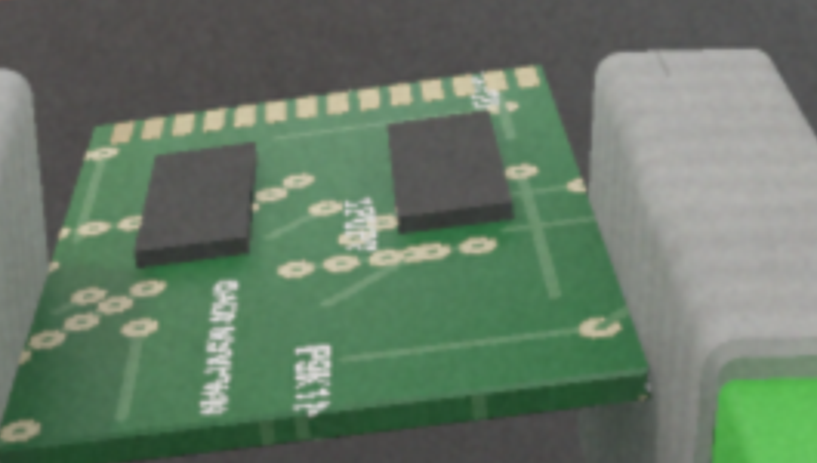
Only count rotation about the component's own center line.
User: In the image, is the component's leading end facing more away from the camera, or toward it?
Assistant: away

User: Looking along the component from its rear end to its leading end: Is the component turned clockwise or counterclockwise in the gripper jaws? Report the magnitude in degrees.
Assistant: 7 deg counterclockwise

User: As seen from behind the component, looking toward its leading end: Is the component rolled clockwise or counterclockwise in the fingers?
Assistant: counterclockwise
